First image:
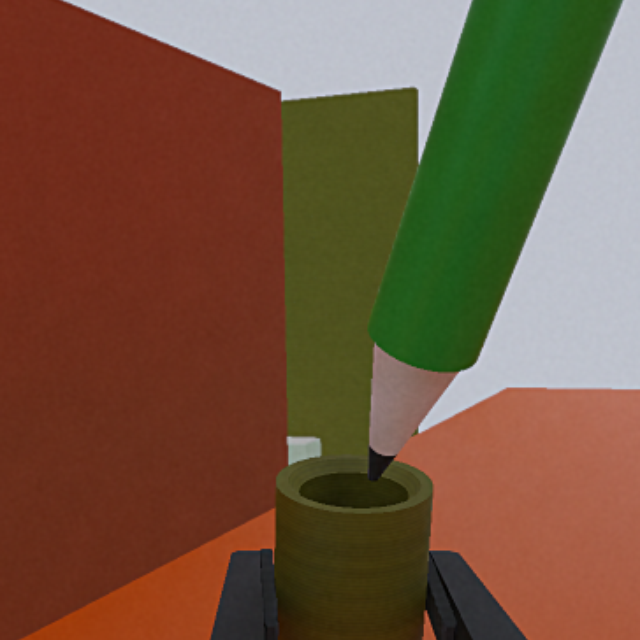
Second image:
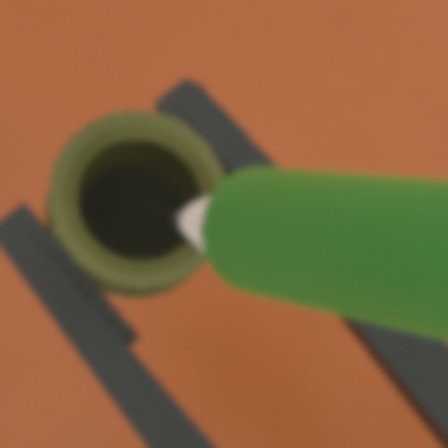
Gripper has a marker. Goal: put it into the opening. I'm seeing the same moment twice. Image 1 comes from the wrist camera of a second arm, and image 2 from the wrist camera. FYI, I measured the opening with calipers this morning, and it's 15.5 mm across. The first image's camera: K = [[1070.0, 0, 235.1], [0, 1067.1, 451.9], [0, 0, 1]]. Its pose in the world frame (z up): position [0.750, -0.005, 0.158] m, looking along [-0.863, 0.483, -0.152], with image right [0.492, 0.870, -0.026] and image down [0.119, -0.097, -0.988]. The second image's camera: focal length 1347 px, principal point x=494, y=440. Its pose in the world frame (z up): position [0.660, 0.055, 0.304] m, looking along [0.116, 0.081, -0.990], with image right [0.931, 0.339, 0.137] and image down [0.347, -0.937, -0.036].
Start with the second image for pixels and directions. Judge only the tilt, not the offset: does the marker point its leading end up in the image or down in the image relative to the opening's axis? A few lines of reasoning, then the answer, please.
Leading end at x=178, y=219
50 mm back along its center line: x=387, y=250
If it were straight, that would be at x=212, y=190
The difference has a component of 55.9 px down in the image
At about 10.8 px/mm, that's 55.9 / 10.8 = 5.2 mm
Its rear end leans asin(5.2 / 50) = 6° that way, so its leading end points up in the image
Answer: up

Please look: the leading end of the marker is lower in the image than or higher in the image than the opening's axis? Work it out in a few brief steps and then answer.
Leading end at x=178, y=219, opening at x=140, y=199
Gap along the axis ≈ 2.5 mm
Pushed straight in, it lands at x=177, y=220
Its miss has a component of 19.9 px down in the image
Scale that way ≈ 7.97 px/mm
Offset = 19.9 / 7.97 = 2.5 mm
Answer: lower

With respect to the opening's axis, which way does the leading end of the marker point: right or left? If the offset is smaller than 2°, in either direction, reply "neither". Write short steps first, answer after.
Leading end at x=178, y=219
50 mm back along its center line: x=387, y=250
If it were straight, that would be at x=212, y=190
The difference has a component of 179.4 px right
At about 10.66 px/mm, that's 179.4 / 10.66 = 16.8 mm
Its rear end leans asin(16.8 / 50) = 20° that way, so its leading end points left
Answer: left

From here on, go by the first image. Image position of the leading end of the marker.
x=372, y=478

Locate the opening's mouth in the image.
x=354, y=481

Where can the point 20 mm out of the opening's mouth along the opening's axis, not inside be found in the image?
x=359, y=345

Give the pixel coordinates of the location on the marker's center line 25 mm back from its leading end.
x=428, y=323

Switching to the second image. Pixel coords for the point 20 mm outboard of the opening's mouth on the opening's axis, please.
x=146, y=187

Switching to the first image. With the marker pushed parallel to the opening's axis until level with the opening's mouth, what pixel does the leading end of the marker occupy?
x=371, y=494

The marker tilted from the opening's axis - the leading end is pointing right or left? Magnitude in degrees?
left, 14°

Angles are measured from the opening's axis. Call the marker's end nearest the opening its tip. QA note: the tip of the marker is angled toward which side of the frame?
Left
